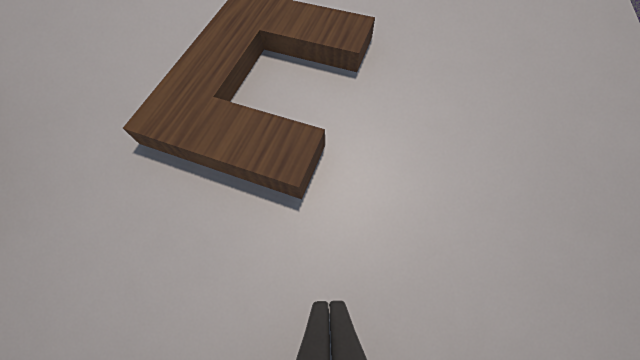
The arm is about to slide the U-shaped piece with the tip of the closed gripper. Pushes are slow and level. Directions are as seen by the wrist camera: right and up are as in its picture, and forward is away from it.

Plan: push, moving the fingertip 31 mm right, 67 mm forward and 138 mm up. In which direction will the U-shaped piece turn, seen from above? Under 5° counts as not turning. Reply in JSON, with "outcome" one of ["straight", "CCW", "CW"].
{"outcome": "straight"}
